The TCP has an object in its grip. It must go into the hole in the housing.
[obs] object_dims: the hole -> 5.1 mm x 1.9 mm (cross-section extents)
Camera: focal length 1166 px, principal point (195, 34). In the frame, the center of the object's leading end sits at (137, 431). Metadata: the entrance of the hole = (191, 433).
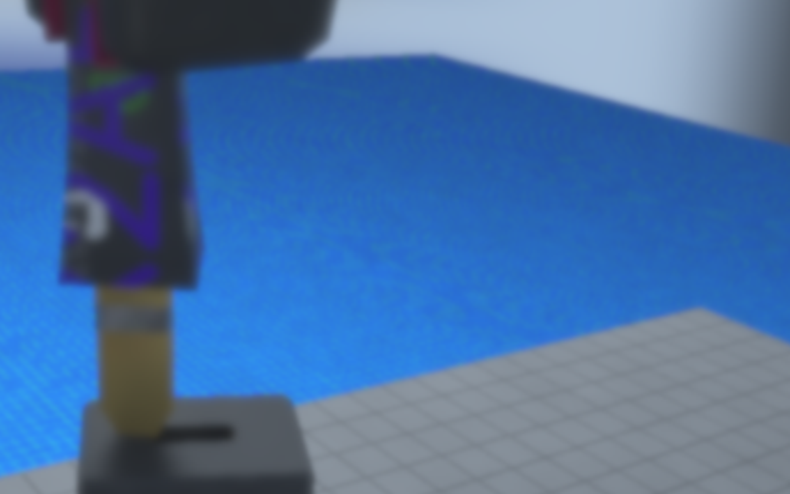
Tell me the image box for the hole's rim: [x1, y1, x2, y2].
[149, 424, 235, 442]

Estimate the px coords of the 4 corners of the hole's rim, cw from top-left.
(149, 427), (232, 424), (235, 440), (149, 442)

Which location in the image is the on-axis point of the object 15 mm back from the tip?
(131, 209)

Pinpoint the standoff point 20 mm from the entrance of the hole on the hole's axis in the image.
(190, 110)

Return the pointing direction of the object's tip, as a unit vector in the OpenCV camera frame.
[0.01, 0.94, 0.34]

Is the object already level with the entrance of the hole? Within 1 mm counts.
Yes

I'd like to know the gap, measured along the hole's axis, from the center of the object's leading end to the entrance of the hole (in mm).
0 mm

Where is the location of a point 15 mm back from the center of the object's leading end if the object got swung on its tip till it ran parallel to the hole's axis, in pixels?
(134, 191)

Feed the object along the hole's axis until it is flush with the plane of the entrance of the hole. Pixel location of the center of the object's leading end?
(137, 434)

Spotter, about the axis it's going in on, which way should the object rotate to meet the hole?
Counterclockwise

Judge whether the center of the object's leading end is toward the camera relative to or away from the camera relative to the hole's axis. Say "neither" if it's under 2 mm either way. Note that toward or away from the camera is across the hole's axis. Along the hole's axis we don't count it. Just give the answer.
neither

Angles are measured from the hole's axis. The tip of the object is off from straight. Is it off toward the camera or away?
away

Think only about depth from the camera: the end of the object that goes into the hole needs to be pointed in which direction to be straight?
Toward the camera
